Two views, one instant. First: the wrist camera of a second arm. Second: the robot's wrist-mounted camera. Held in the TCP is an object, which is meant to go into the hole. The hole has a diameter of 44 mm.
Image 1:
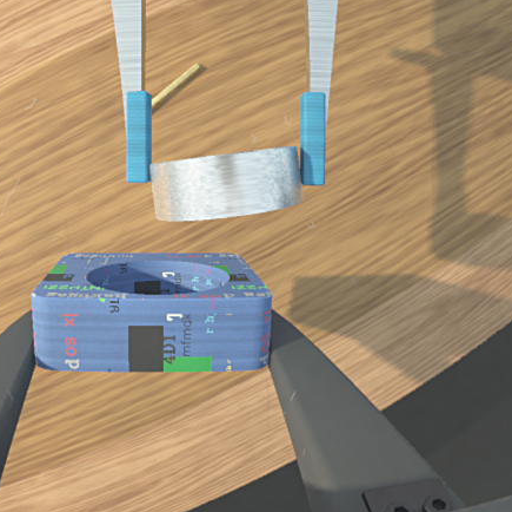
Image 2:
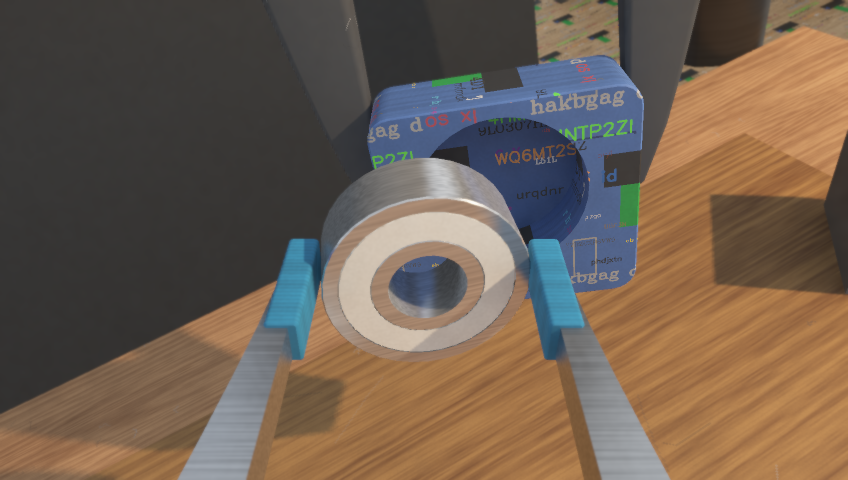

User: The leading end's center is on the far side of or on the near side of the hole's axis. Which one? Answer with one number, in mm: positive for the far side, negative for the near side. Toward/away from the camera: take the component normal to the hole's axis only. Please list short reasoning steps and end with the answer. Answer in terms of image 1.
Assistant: Image 1: leading end at (229, 208), hole at (157, 275)
Image 2: leading end at (418, 243), hole at (502, 197)
Let g be the gap along the axis, d the offset away from image 1's camera, and s the offset to the right in image 1
s ≈ 21.4 mm
In image 1 it looks 19.7 mm out along the axis: 0.97 g + 0.23 d - 0.02 s = 19.7
In image 2 it looks 6.4 mm out along the axis: 0.53 g + 0.84 d - 0.14 s = 6.4
Solving: g = 21.3 mm, d = -2.2 mm
Final answer: -2.2
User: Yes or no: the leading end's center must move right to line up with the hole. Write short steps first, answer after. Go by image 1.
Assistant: Leading end at (229, 208), hole at (157, 275)
Gap along the axis ≈ 21.1 mm
Pushed straight in, it lands at (227, 277)
Its miss has a component of 70.3 px right
Scale that way ≈ 3.28 px/mm
Offset = 70.3 / 3.28 = 21.4 mm
Final answer: no
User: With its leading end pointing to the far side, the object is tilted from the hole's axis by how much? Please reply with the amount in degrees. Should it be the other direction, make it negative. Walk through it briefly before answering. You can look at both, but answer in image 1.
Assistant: If it were straight, the object would be seen about 84° from end-on
It's seen about 84° from end-on
Its tail end leans 84 - 84 = 0°
Final answer: 0
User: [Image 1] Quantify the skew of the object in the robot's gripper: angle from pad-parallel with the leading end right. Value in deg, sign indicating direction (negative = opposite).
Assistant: 8
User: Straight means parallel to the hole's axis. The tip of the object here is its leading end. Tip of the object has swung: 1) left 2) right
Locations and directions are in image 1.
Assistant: 2
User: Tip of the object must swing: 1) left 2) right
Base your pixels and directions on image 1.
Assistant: 1
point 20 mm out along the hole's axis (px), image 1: (157, 210)
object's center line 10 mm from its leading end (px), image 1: (225, 174)
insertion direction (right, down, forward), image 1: [0.00, 0.99, 0.13]
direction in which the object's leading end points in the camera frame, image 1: [0.14, 0.99, 0.10]
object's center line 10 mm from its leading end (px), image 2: (424, 270)
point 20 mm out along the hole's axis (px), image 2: (511, 242)
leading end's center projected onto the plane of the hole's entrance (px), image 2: (418, 196)
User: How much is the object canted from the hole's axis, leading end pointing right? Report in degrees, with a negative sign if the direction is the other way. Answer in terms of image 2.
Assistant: -8
